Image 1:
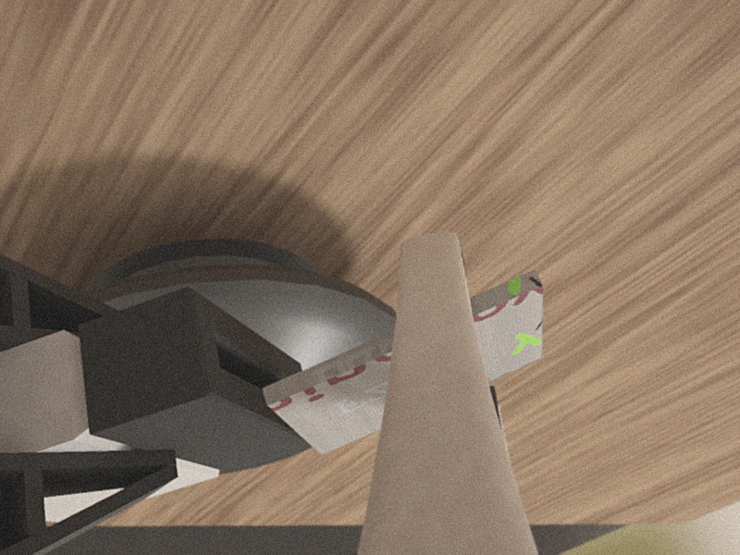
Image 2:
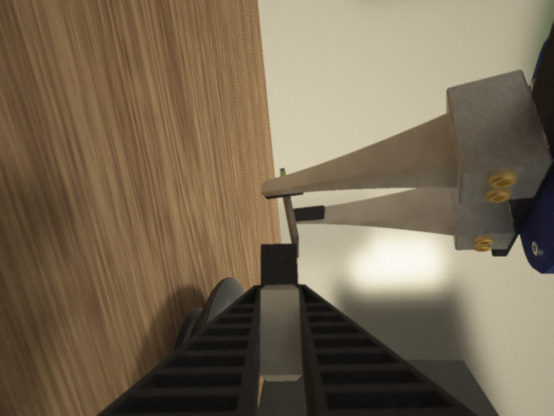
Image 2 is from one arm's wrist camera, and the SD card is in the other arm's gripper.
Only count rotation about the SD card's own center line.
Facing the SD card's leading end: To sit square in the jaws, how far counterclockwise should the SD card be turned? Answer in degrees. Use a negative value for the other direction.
23.1
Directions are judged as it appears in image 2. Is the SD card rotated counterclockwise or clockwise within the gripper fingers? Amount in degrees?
clockwise, 23.1°
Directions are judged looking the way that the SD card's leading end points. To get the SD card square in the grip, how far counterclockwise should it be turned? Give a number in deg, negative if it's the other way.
-23.1
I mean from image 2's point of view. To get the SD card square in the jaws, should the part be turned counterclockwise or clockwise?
counterclockwise
